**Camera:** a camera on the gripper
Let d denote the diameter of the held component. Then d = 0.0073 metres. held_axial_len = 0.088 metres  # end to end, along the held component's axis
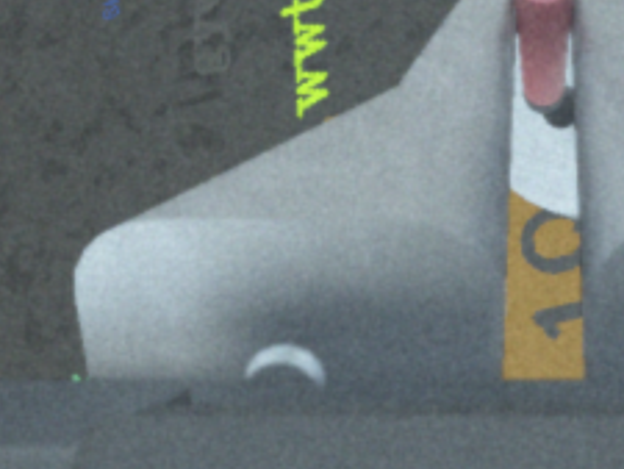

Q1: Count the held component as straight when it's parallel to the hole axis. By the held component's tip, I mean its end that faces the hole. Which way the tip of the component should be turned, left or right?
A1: It should be turned to the right.
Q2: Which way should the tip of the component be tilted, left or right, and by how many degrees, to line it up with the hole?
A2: Right, 16 degrees
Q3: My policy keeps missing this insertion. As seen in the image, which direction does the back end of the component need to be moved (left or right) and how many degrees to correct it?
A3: Left, 16 degrees
